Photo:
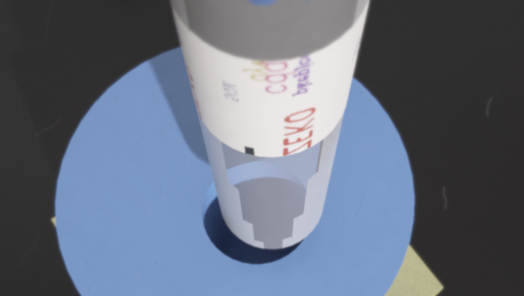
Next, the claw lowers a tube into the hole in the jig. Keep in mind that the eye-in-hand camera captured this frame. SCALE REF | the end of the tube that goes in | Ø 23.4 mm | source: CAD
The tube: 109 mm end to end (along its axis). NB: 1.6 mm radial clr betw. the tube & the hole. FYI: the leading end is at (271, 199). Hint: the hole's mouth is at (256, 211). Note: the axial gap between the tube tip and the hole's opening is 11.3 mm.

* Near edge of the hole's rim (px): (258, 264)
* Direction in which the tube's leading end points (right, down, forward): [0.01, 0.34, 0.94]
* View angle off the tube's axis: 19°
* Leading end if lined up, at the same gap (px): (255, 194)
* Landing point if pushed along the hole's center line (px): (271, 216)

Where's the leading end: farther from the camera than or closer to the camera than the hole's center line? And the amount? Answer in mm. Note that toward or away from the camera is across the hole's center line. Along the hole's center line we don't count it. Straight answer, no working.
1.4 mm closer

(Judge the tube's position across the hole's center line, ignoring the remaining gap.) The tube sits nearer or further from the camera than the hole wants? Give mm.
Nearer, 1.4 mm.

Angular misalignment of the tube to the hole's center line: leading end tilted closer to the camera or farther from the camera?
Farther

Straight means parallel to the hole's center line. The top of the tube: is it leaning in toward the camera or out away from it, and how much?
In toward the camera, 2 degrees
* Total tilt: 2°
